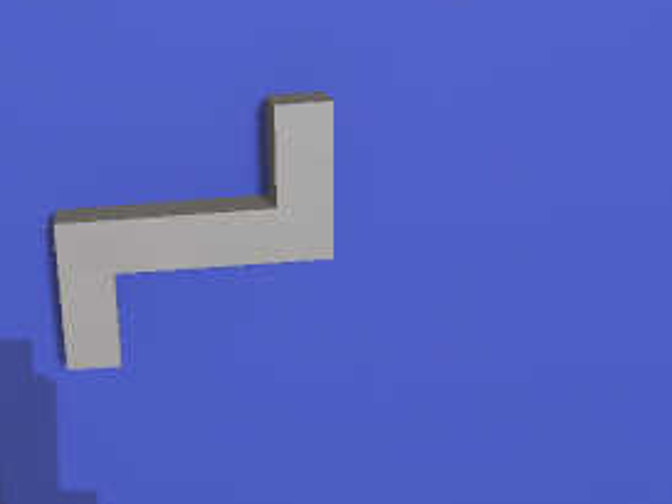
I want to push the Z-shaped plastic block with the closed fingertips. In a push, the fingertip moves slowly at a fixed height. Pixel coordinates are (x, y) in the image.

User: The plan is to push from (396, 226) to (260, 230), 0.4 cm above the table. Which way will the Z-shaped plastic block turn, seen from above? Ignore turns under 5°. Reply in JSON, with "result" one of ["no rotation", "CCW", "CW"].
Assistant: {"result": "no rotation"}
